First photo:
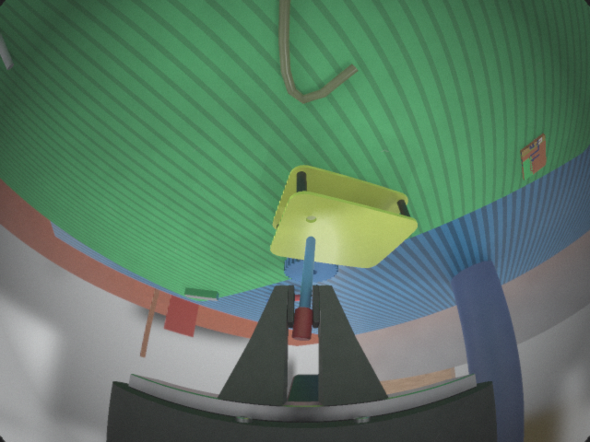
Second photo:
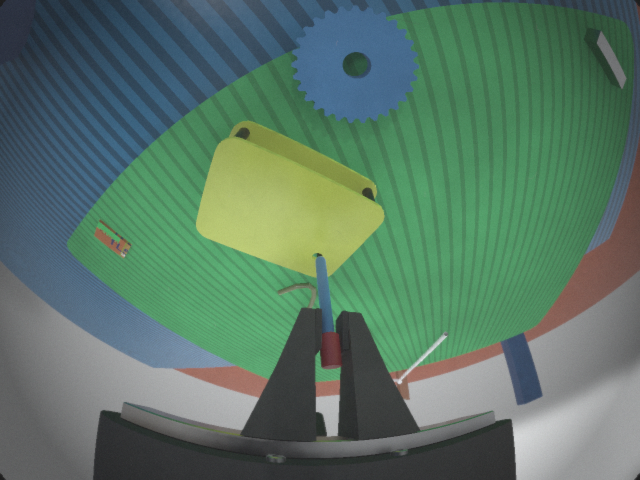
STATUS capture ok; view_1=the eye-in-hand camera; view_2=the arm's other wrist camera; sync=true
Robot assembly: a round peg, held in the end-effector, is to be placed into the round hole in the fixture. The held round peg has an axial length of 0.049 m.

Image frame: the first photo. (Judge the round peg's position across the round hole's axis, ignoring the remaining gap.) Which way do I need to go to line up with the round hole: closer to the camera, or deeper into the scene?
Closer to the camera.

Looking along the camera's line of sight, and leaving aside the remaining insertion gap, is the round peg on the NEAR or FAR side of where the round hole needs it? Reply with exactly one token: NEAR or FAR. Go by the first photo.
FAR

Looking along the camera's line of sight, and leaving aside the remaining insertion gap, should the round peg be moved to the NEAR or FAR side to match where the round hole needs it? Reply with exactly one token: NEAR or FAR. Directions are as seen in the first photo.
NEAR

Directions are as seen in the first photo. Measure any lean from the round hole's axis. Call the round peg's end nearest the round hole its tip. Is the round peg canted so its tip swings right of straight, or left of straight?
Right

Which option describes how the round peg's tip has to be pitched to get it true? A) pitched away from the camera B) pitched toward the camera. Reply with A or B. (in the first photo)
B

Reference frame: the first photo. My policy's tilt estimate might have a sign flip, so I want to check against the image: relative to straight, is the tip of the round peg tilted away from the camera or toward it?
The tip is tilted away from the camera.
